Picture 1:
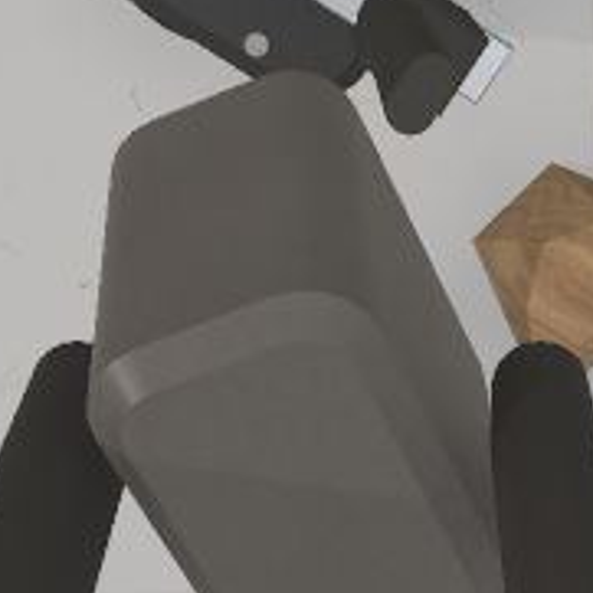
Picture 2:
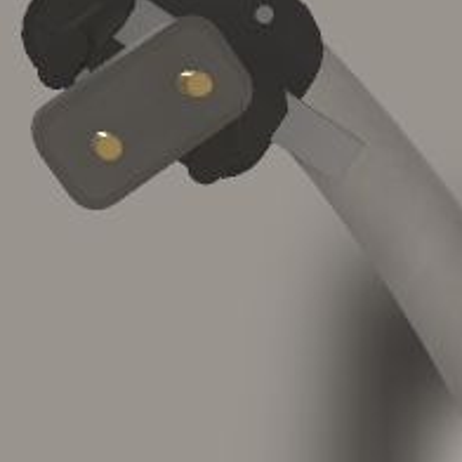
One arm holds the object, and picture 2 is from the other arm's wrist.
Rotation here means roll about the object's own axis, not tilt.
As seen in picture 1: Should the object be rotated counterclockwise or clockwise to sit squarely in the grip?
clockwise
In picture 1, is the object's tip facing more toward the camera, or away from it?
away
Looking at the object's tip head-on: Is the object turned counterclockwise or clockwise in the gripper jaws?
clockwise
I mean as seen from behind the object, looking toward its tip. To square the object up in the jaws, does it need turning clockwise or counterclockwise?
clockwise
